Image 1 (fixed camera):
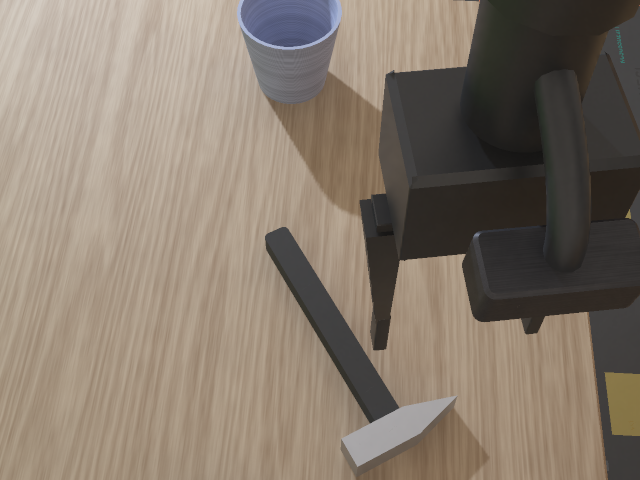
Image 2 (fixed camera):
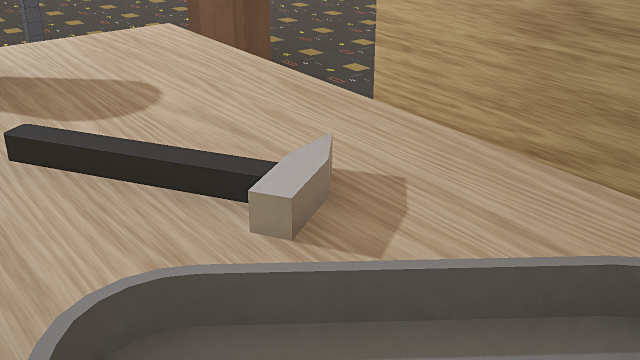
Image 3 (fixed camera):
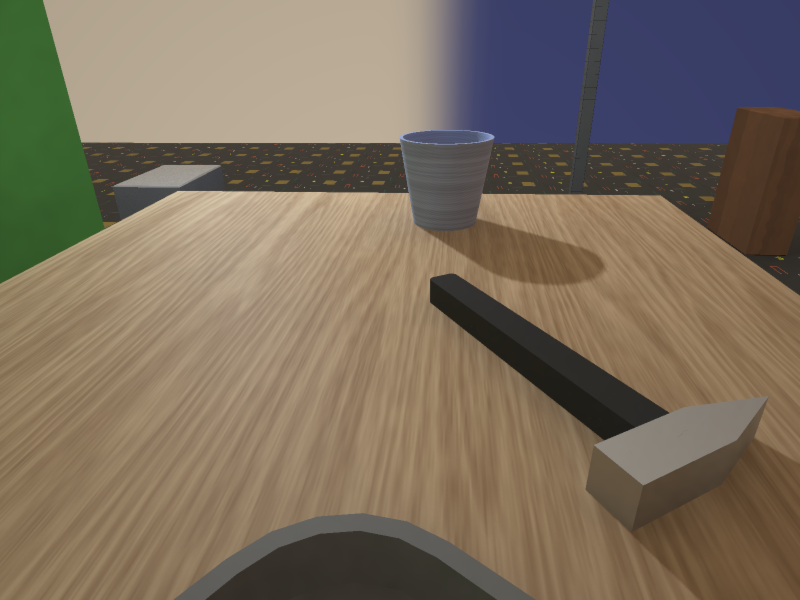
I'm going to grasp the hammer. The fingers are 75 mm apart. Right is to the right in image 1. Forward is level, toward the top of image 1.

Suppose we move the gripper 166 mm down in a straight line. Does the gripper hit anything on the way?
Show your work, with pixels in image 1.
Path of the gripper's tip: (453, 332) to (423, 440)
Height above the table: 183 mm to 17 mm
After 162 mm, a finger hits the hammer at (367, 436).
Answer: Yes
